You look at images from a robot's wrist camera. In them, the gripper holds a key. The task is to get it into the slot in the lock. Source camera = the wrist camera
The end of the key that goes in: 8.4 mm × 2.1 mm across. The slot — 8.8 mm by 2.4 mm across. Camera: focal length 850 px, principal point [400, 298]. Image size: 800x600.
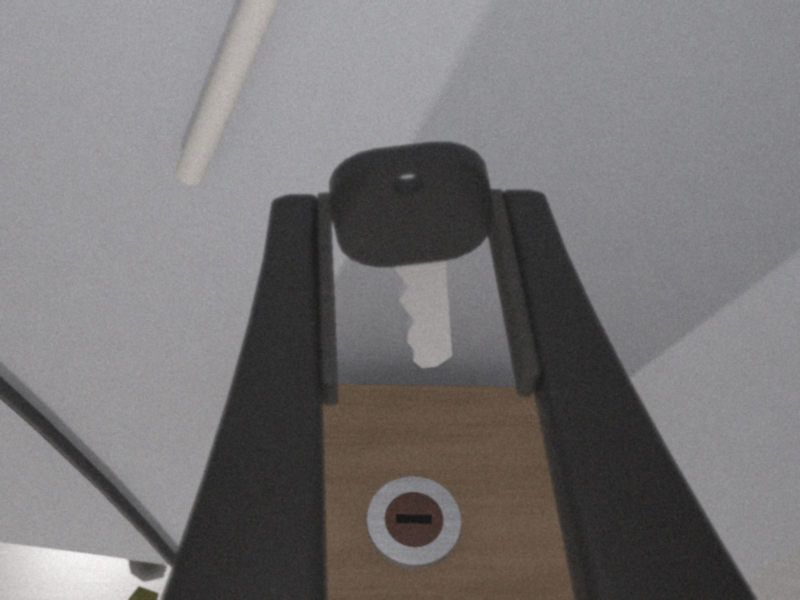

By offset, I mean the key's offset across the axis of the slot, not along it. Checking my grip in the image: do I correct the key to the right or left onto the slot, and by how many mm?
Right, 1.4 mm

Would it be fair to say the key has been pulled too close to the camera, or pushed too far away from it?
pulled

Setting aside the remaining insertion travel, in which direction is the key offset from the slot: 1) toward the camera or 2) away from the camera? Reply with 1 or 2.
1

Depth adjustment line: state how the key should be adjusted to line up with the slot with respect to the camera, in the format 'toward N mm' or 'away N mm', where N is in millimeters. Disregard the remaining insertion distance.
away 2.3 mm

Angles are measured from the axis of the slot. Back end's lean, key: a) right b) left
b

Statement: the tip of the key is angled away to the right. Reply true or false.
true

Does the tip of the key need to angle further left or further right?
Further left

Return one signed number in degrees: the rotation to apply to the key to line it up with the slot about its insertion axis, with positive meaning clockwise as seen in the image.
4

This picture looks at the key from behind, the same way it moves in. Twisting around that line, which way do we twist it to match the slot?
Clockwise.

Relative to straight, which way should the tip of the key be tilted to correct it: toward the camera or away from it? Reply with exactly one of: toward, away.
toward
